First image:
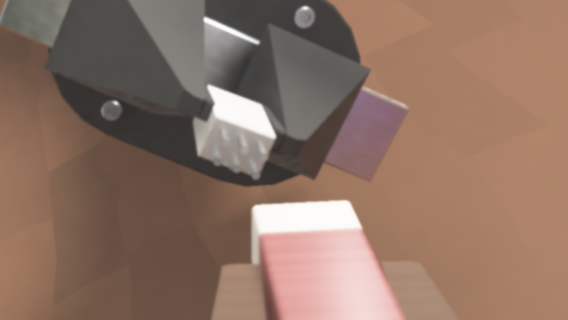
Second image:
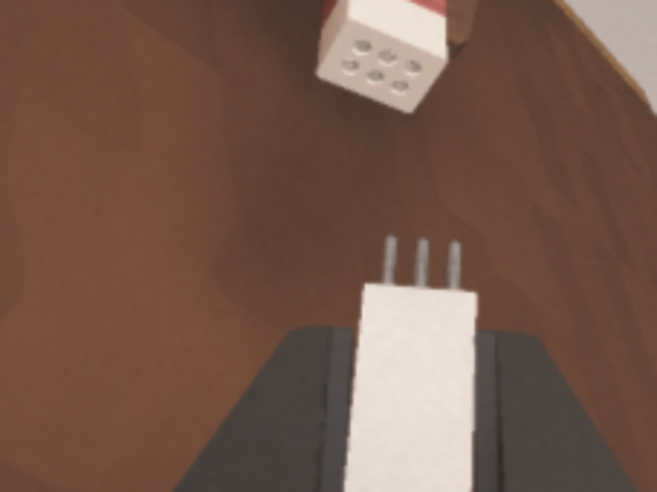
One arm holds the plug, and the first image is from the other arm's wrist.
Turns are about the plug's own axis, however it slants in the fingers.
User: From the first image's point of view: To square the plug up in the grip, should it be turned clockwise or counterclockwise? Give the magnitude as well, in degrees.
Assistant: clockwise, 3°
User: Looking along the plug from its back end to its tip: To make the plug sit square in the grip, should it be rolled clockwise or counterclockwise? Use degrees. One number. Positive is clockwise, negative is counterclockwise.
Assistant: -3
